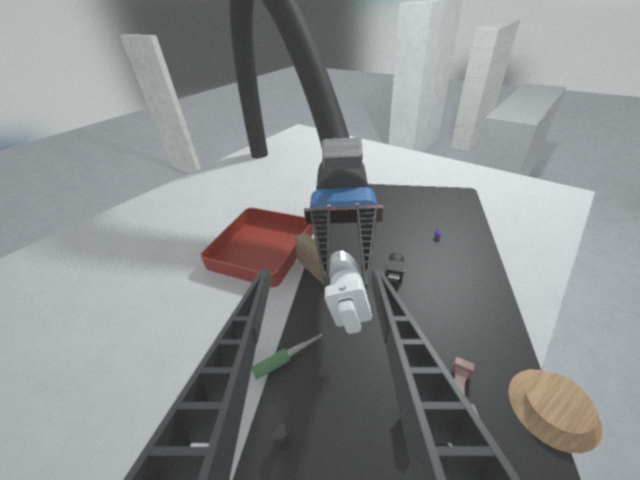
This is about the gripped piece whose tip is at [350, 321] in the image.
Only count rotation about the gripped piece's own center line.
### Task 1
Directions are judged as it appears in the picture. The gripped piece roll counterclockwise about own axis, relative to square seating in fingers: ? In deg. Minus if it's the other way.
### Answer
14
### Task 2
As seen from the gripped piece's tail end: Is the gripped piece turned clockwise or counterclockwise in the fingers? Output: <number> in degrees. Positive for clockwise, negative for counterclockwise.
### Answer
14
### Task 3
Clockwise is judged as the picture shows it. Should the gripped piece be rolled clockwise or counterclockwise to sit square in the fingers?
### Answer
clockwise
